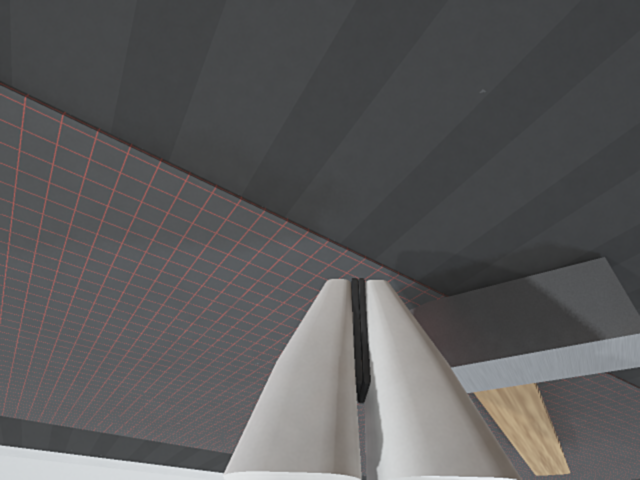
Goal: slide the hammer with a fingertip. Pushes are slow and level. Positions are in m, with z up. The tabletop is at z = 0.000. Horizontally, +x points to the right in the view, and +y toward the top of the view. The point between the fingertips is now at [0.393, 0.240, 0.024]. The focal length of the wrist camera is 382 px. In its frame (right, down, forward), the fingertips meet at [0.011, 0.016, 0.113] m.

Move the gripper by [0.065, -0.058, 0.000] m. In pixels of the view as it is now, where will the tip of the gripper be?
[504, 373]

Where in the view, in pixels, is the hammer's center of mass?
[497, 354]

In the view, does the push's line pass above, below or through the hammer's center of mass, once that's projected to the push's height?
Through it

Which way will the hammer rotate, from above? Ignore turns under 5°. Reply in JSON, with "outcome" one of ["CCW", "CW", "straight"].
{"outcome": "straight"}

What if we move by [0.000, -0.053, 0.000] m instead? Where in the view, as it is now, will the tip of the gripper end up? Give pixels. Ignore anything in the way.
[346, 365]

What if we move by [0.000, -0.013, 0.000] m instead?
[353, 314]
